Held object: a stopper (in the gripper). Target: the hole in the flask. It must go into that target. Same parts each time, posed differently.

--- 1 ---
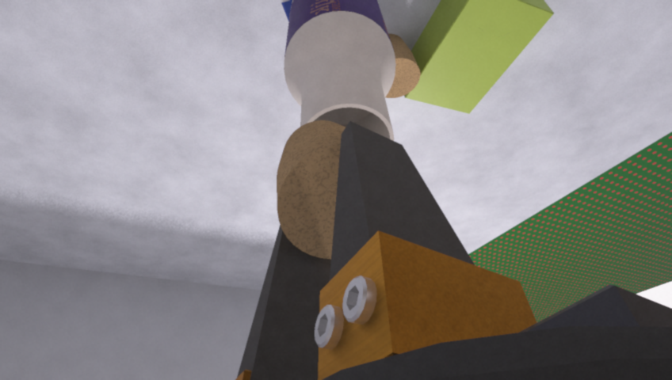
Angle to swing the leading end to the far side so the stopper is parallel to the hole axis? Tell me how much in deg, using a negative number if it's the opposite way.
-18

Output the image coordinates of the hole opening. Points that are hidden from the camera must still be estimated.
(346, 144)

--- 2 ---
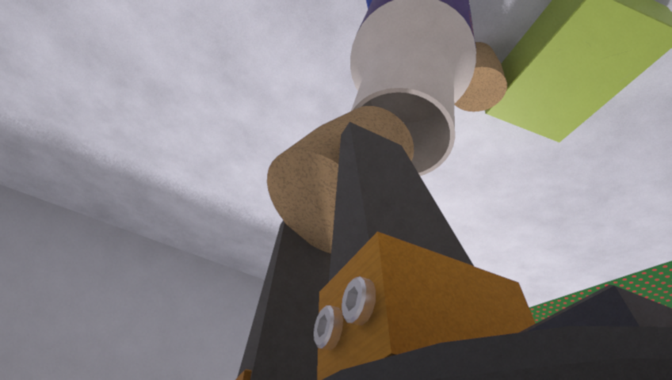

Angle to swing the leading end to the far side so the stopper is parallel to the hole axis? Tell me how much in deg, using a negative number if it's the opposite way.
-1

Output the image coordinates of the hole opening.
(398, 137)

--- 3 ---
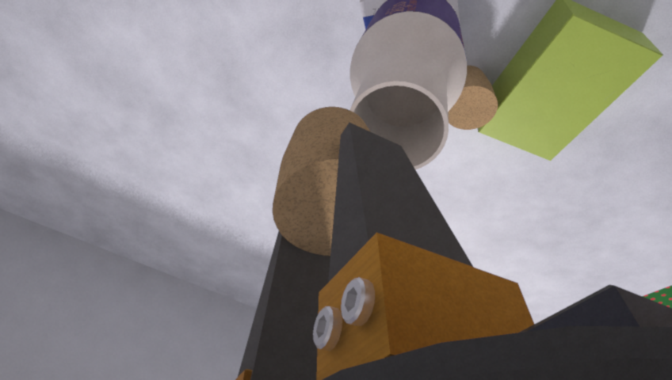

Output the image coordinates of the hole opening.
(395, 130)

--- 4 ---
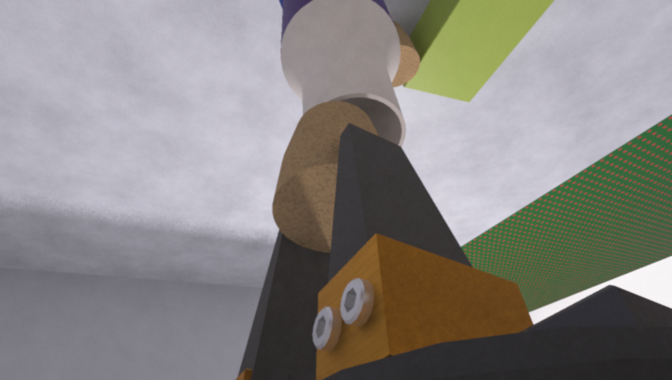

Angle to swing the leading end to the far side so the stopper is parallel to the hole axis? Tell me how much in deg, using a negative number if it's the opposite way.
-3

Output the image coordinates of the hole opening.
(354, 137)

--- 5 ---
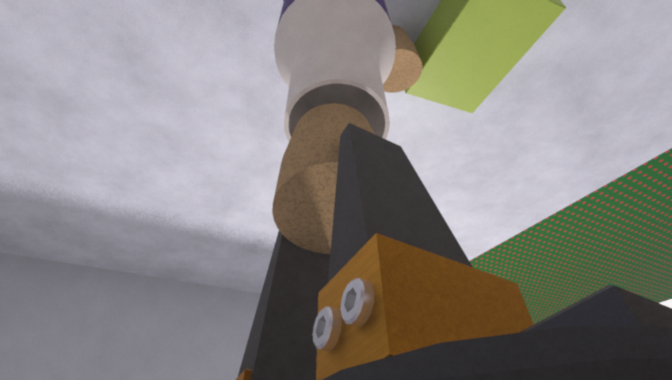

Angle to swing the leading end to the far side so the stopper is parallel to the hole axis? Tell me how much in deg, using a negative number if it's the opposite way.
-3

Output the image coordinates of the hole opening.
(336, 127)

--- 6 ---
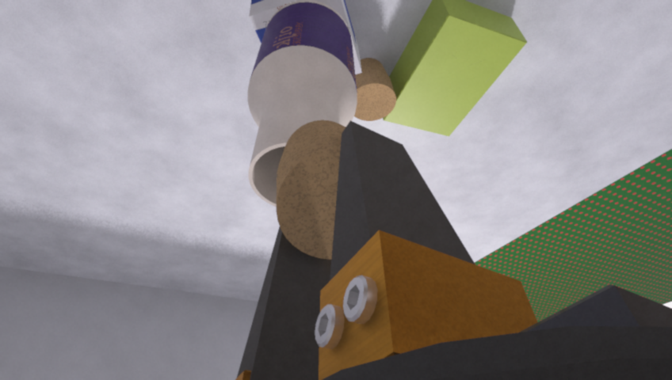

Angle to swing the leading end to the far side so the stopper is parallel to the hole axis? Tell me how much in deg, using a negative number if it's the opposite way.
-18

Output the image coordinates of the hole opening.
(294, 179)

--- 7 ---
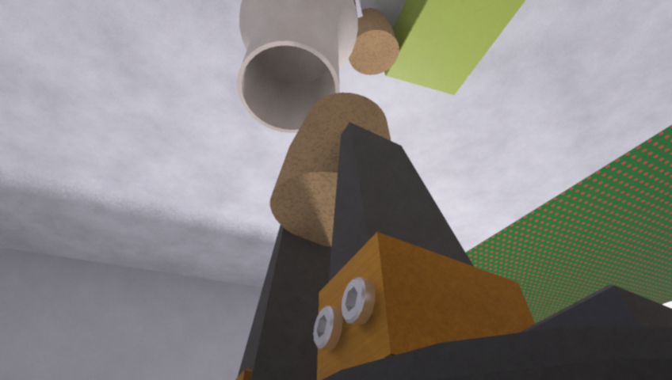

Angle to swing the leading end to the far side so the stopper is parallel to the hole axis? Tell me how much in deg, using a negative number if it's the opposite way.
8

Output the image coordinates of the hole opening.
(288, 91)

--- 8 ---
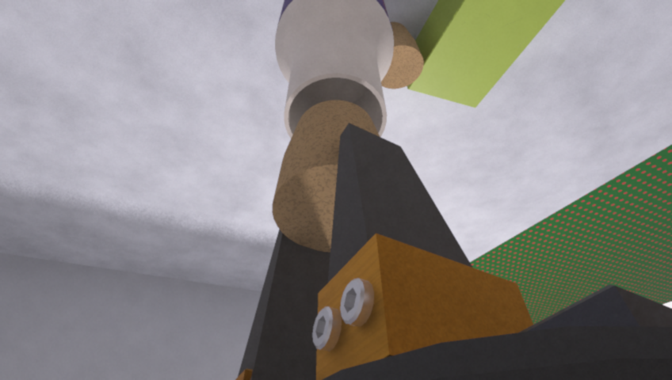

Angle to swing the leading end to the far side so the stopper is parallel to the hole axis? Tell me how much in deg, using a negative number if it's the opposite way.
0

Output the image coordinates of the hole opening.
(335, 120)
